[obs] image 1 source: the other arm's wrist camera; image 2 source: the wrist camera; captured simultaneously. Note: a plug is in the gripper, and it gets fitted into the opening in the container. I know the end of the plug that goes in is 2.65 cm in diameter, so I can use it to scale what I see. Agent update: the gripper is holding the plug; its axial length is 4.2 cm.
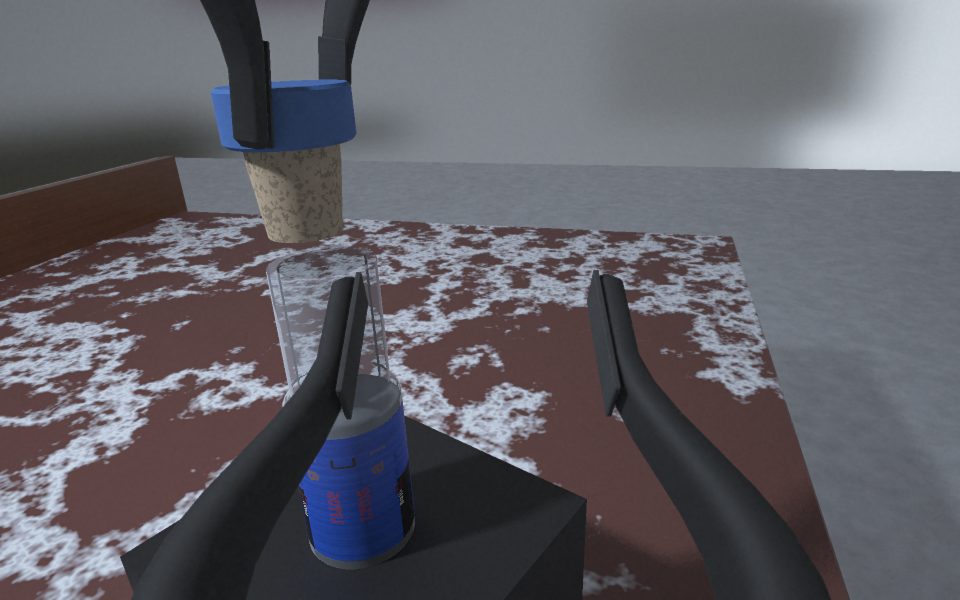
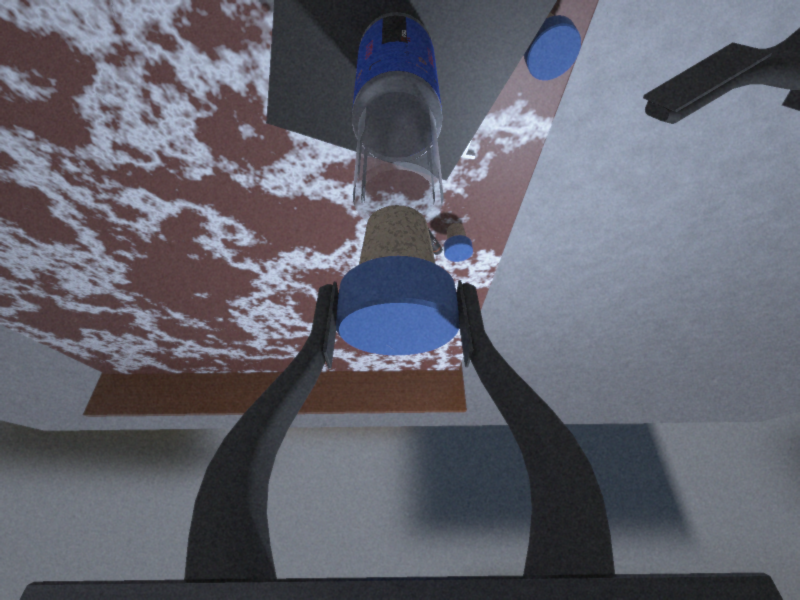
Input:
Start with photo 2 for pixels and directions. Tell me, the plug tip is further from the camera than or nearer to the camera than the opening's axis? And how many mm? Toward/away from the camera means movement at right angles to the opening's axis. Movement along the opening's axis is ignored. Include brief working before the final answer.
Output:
Photo 2: tip at (397, 227), opening at (398, 200)
Photo 1: tip at (306, 231), opening at (322, 262)
Let g be the gap along the axis, d the offset away from photo 2's camera, and s the offset to the right in photo 2
s ≈ -0.5 mm
In photo 2 it looks 9.7 mm out along the axis: 0.68 g + 0.74 d = 9.7
In photo 1 it looks 9.9 mm out along the axis: 0.95 g + 0.18 d - 0.27 s = 9.9
Solving: g = 9.4 mm, d = 4.4 mm
Final answer: further, 4.4 mm
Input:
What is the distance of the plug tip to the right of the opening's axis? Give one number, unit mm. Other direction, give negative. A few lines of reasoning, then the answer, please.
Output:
Tip at (397, 227), opening at (398, 200)
Gap along the axis ≈ 9.5 mm
Pushed straight in, it lands at (396, 209)
Its miss has a component of 1.4 px to the left
Scale that way ≈ 2.68 px/mm
Offset = 1.4 / 2.68 = 0.5 mm
Final answer: -0.5
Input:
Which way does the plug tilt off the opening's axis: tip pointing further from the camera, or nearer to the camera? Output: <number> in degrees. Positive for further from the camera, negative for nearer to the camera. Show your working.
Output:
Tip at (397, 227)
30 mm back along its center line: (397, 297)
If it were straight, that would be at (397, 297)
The difference has a component of 0.0 px nearer to the camera
At about 1.65 px/mm, that's 0.0 / 1.65 = 0.0 mm
Its rear end leans asin(0.0 / 30) = 0° that way
Final answer: 0
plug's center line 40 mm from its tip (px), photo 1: (283, 93)
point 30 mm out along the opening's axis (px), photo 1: (307, 164)
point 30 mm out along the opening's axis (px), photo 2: (398, 265)
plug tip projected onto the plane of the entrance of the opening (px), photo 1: (310, 261)
